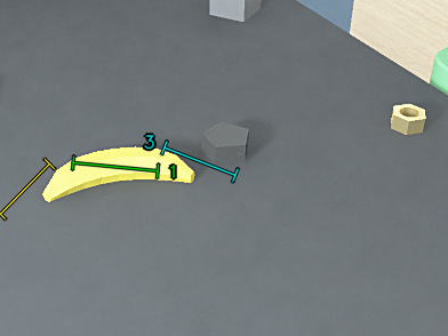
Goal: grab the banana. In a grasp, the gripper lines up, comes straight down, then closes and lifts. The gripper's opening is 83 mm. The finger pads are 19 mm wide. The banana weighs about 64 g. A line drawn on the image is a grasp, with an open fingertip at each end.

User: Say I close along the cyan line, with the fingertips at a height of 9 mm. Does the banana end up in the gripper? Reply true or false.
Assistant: false
